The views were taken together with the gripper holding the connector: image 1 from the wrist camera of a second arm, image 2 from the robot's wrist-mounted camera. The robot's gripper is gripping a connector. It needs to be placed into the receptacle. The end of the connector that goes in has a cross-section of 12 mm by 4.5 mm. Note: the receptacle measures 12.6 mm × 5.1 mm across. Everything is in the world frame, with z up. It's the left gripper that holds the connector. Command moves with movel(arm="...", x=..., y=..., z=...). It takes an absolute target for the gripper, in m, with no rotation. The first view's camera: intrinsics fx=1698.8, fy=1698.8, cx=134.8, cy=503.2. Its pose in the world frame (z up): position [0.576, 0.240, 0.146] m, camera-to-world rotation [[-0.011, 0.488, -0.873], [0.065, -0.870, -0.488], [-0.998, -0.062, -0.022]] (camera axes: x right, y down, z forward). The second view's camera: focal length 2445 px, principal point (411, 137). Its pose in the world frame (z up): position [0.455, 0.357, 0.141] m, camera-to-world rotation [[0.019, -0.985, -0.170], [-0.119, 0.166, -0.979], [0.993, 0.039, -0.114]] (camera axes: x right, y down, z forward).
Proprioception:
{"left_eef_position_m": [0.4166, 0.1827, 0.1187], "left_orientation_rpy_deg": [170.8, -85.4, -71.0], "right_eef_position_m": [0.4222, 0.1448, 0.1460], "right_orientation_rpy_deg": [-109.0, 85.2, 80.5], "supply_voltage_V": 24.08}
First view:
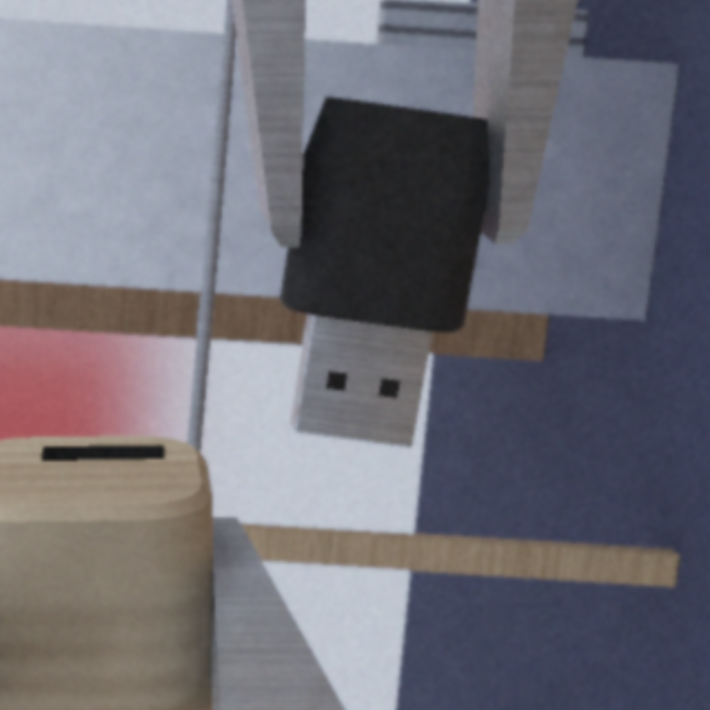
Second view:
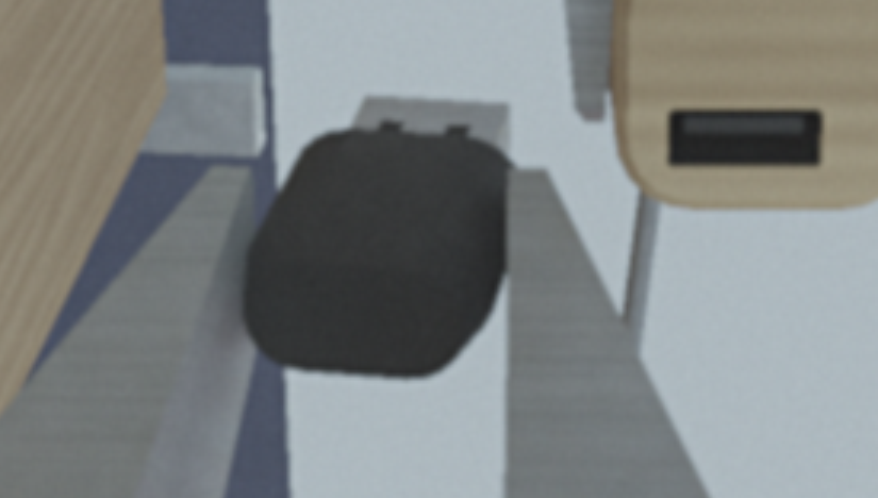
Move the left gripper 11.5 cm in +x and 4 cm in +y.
movel(arm="left", x=0.5316, y=0.2227, z=0.1187)

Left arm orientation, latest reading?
[170.8, -85.4, -71.0]

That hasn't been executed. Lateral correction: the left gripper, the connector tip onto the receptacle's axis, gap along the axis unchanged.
movel(arm="left", x=0.4153, y=0.1805, z=0.1435)
